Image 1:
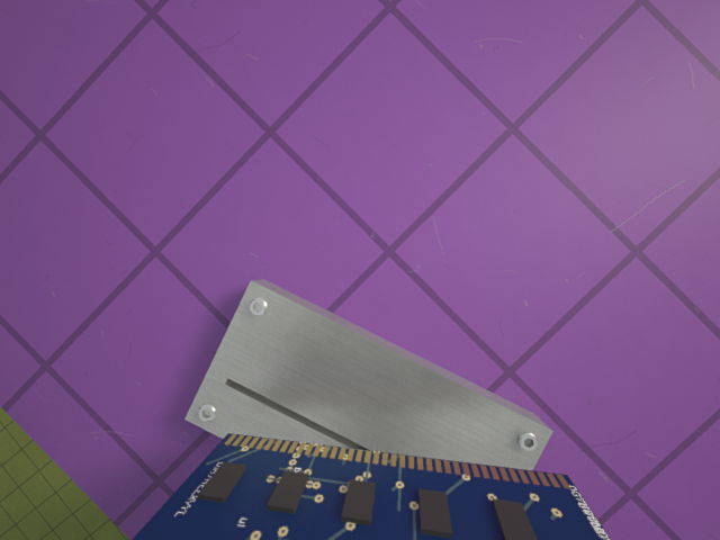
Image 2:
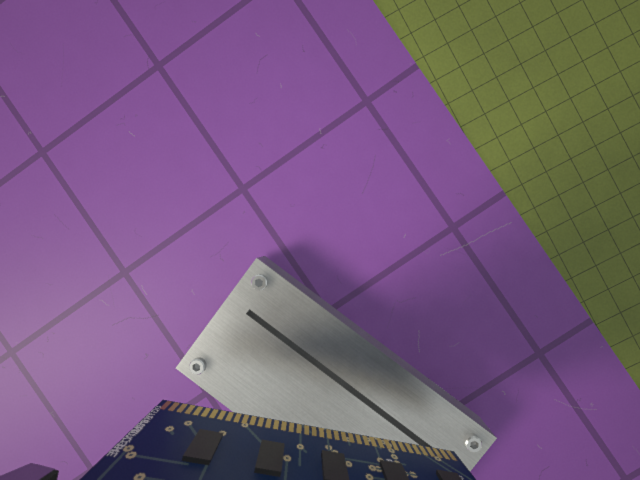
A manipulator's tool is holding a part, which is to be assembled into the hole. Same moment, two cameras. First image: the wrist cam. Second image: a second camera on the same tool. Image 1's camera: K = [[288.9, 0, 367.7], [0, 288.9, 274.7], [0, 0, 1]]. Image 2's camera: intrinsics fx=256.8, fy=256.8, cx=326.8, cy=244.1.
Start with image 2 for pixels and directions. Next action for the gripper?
Swing the part's rear end 7° left and 5° to the far side, pivoting on its leading end. Turn it 24° clockwise, as seen from its rear end. Shift the part 9.9 mm right and 4.1 mm to the near side. Then push it straight in.
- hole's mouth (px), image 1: (351, 444)
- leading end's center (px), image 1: (385, 454)
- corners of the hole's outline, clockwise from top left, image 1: (232, 380), (476, 504), (473, 510), (229, 386)
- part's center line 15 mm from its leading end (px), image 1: (379, 514)
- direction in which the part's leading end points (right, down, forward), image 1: [0.13, -0.13, 0.98]
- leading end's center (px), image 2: (313, 428)
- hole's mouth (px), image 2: (348, 387)
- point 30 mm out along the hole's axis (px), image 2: (355, 474)
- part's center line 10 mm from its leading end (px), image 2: (314, 457)
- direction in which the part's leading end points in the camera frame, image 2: [-0.08, 0.07, 0.99]
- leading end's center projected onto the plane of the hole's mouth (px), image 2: (316, 399)
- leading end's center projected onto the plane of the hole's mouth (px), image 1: (384, 425)
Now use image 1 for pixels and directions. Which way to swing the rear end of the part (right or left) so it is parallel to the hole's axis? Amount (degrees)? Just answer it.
right, 5°
